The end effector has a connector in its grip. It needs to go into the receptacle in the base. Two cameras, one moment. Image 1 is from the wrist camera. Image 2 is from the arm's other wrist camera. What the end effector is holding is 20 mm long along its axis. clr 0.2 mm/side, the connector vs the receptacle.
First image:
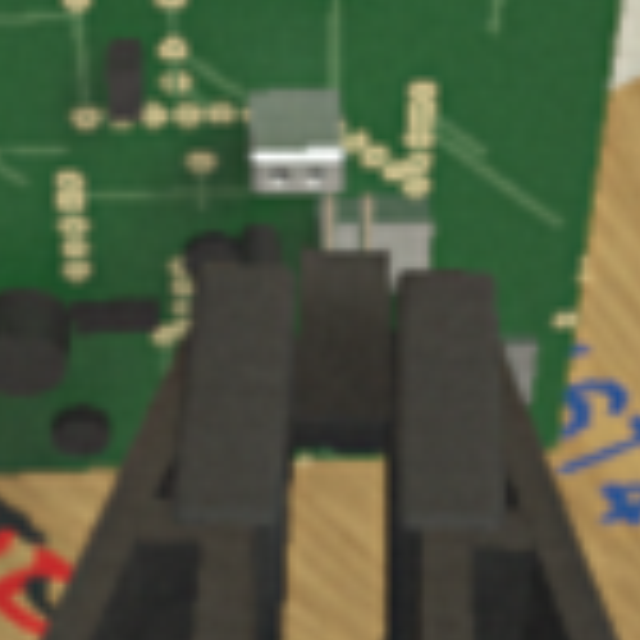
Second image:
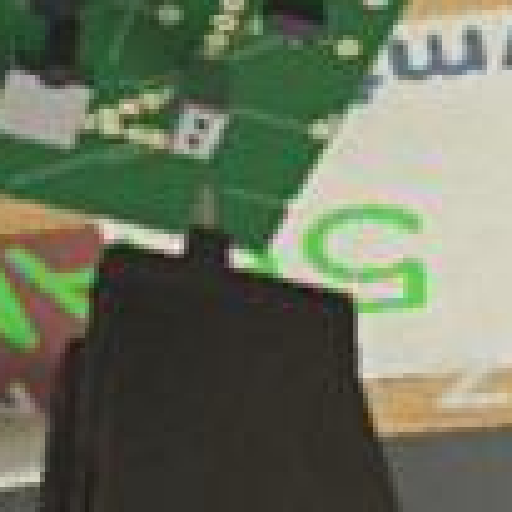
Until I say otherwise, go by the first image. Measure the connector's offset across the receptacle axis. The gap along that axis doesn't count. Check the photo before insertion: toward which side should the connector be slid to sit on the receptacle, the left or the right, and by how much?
The left, 3.4 mm
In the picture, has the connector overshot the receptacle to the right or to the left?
It has overshot to the right.
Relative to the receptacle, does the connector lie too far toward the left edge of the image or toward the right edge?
It lies too far toward the right edge.
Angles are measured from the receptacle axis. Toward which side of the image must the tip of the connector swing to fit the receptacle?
Left
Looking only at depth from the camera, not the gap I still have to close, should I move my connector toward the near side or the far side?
Toward the far side.
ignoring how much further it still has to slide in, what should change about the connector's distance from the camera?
make it farther
